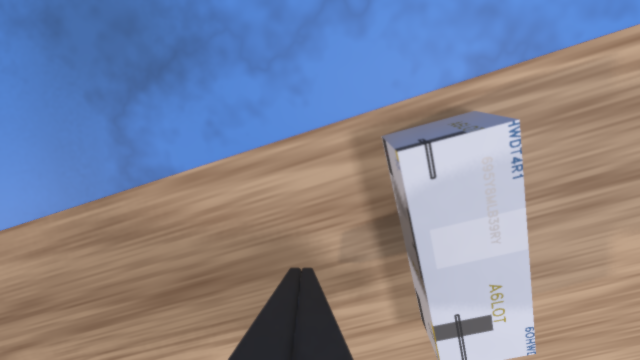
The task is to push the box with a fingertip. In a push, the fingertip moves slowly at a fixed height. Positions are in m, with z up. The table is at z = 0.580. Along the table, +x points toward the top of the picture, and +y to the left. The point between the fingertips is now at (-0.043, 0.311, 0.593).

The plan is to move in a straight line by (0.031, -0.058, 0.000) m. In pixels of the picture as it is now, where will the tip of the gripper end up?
(453, 215)

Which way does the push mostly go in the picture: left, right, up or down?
right

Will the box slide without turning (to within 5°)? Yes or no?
No
